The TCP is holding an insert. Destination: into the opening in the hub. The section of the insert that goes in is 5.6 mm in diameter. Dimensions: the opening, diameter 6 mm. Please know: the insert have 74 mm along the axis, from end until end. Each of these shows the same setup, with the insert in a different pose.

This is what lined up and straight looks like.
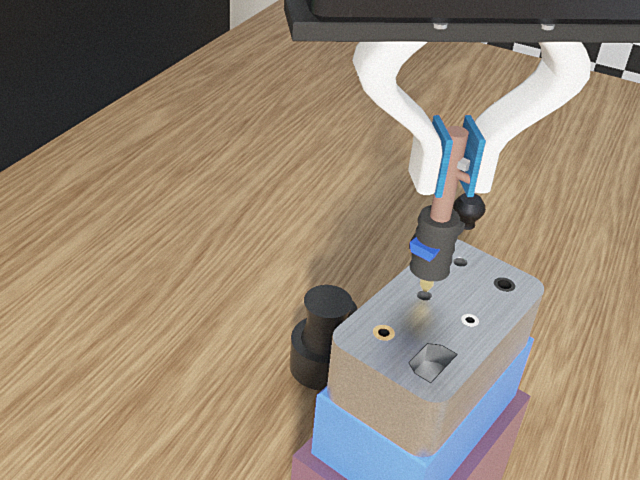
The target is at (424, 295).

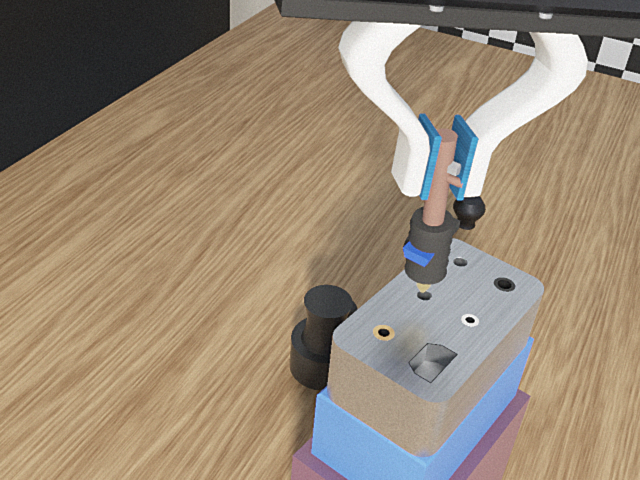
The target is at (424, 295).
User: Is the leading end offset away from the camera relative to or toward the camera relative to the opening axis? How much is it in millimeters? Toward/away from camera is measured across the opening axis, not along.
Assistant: toward, 8.3 mm
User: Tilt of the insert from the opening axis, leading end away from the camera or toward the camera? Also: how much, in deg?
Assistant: away, 5°
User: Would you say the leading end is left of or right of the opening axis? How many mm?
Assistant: left, 1.0 mm
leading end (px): (422, 290)
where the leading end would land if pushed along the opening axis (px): (419, 307)

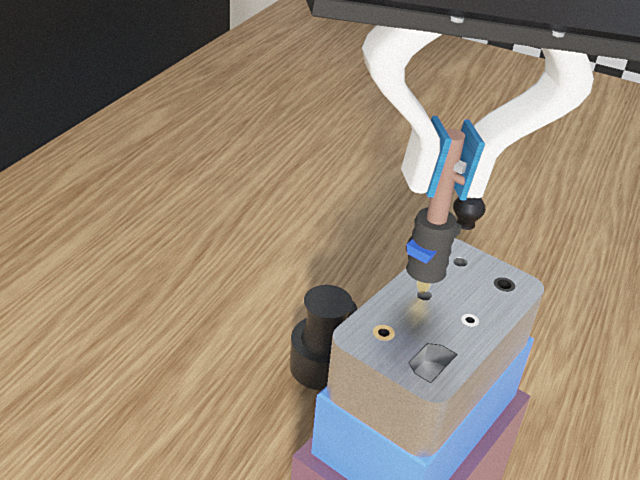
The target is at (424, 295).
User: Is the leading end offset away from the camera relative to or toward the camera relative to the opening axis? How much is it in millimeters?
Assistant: away, 0.4 mm
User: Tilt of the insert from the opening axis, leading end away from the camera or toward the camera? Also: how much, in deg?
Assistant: 0°
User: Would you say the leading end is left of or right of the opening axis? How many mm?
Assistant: left, 1.2 mm
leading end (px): (421, 291)
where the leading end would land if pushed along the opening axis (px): (421, 293)

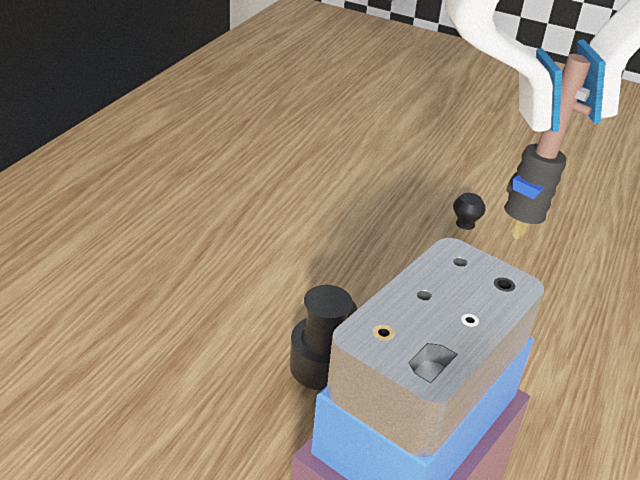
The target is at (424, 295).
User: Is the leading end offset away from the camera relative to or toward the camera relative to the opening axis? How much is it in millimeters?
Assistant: away, 13.5 mm
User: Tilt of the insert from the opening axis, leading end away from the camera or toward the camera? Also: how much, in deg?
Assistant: toward, 5°
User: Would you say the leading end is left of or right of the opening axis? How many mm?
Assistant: right, 29.6 mm
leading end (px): (516, 237)
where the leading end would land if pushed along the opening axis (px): (500, 292)

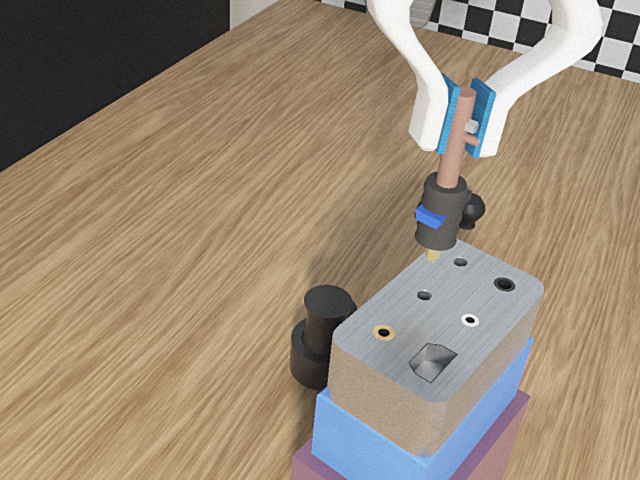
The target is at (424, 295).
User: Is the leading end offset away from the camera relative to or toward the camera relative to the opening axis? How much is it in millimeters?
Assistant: away, 0.1 mm
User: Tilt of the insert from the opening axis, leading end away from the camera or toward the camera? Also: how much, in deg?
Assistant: 0°
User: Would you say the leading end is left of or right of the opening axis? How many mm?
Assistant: 0.0 mm
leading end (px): (431, 260)
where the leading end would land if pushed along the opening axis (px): (424, 294)

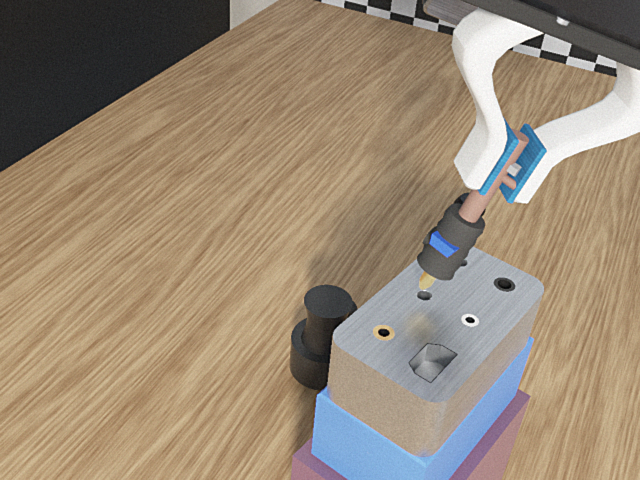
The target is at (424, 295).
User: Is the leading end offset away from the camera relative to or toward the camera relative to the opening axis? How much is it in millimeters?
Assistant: toward, 4.1 mm
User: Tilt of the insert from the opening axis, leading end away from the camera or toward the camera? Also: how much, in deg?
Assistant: toward, 7°
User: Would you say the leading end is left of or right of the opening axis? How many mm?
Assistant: left, 1.5 mm
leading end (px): (421, 287)
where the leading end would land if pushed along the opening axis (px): (419, 300)

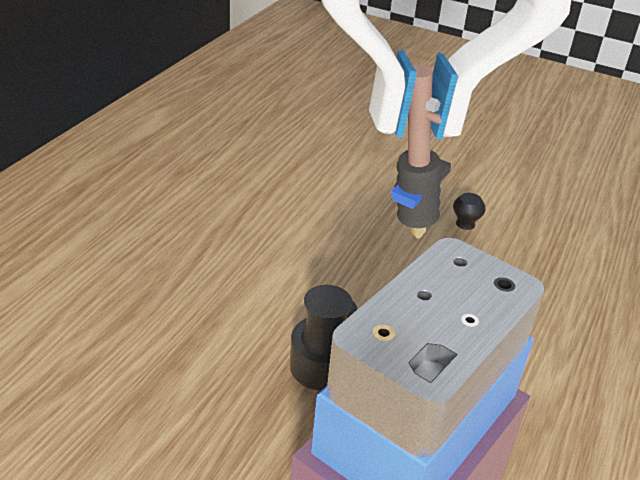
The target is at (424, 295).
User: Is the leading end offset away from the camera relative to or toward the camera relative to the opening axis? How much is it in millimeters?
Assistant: away, 2.6 mm
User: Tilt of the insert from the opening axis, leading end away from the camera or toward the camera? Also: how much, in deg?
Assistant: away, 7°
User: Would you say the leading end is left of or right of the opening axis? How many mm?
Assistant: left, 6.8 mm
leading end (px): (418, 236)
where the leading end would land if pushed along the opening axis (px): (408, 287)

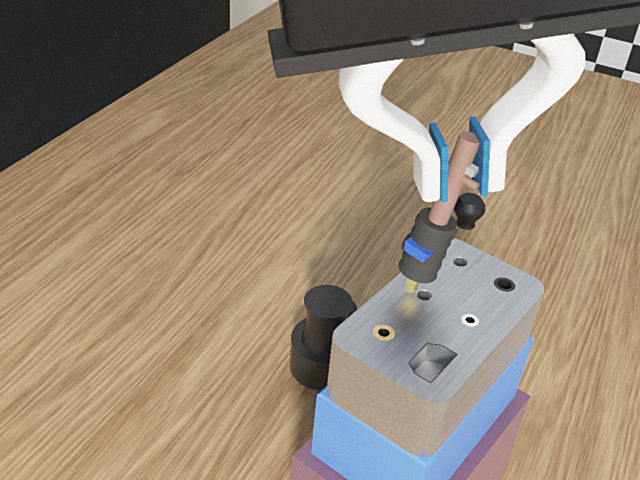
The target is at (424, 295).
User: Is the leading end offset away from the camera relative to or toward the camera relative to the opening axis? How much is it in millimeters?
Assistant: away, 0.1 mm
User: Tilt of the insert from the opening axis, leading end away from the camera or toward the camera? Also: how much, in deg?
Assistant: toward, 3°
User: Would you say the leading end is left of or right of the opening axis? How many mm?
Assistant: left, 6.2 mm
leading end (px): (409, 291)
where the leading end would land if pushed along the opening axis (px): (409, 292)
